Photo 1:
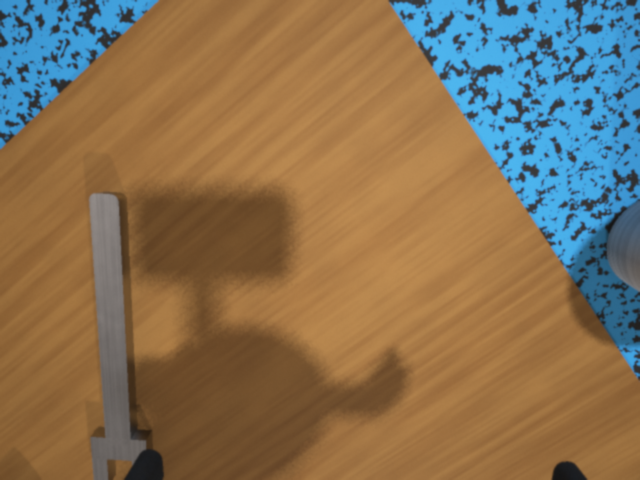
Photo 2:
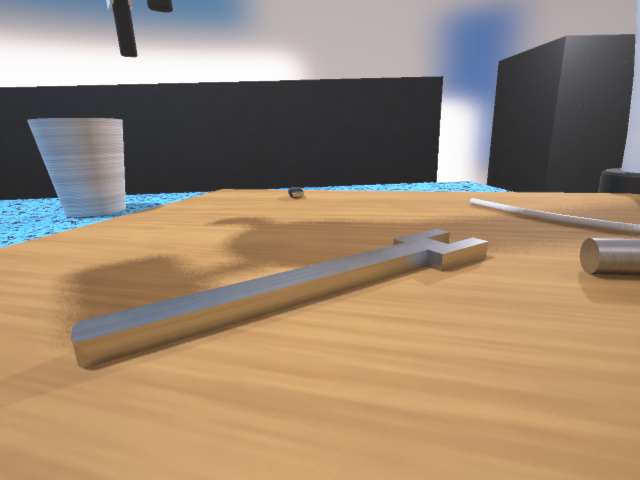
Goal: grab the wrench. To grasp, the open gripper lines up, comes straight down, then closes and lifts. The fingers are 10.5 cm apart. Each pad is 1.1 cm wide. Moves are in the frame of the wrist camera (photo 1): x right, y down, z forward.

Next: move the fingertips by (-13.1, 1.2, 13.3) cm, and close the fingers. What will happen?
It's held firmly, and lifts cleanly.
